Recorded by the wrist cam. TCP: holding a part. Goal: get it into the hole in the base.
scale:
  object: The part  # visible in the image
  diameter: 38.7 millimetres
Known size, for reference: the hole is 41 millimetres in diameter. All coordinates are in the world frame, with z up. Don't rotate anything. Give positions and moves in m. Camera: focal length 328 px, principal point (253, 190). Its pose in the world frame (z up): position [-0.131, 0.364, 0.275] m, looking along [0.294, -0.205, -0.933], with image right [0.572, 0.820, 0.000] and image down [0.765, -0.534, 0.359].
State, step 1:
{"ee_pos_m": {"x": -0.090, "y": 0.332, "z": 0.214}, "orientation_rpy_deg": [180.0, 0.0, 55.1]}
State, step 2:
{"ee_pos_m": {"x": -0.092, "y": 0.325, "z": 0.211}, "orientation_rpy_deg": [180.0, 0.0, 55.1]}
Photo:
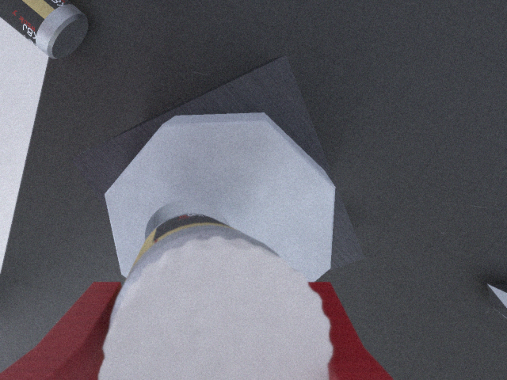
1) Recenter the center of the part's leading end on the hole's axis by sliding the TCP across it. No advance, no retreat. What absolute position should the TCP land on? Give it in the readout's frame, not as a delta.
{"x": -0.092, "y": 0.320, "z": 0.211}
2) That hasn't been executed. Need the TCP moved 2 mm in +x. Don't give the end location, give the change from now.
{"x": 0.002, "y": 0.000, "z": 0.000}
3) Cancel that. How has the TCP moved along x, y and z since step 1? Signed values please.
{"x": -0.002, "y": -0.007, "z": -0.003}
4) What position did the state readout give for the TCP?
{"x": -0.092, "y": 0.325, "z": 0.211}
